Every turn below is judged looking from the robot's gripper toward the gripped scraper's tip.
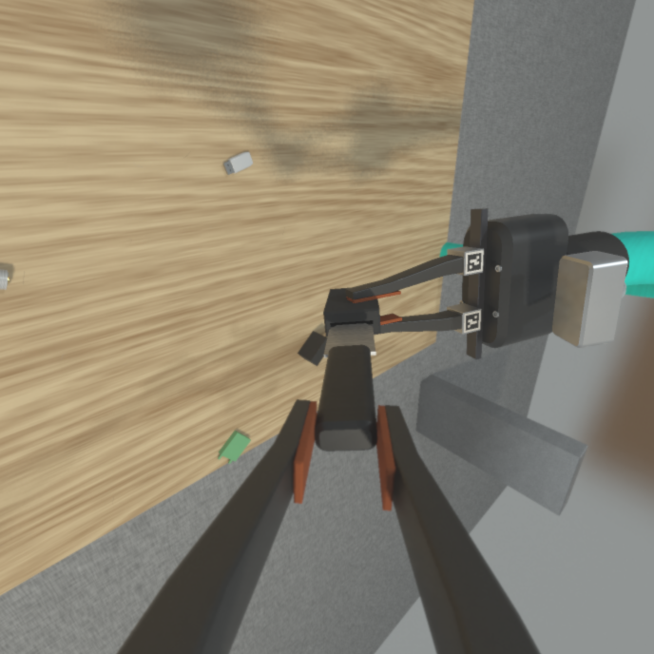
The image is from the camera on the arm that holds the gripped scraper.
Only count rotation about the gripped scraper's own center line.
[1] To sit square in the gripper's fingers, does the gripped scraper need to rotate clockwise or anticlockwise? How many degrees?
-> clockwise, 7°
